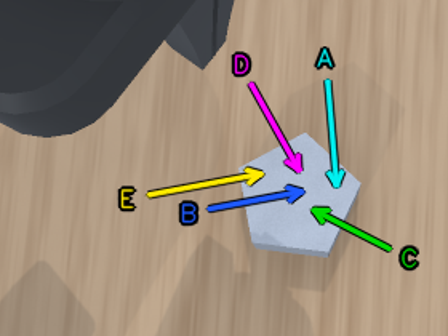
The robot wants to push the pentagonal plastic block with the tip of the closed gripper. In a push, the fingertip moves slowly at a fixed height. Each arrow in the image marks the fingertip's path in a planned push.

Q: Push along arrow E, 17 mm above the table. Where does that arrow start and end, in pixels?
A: From (149, 194) to (260, 174)

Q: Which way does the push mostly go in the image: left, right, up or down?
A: right

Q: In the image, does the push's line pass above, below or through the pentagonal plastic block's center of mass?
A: Above it

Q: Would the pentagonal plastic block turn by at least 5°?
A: Yes.
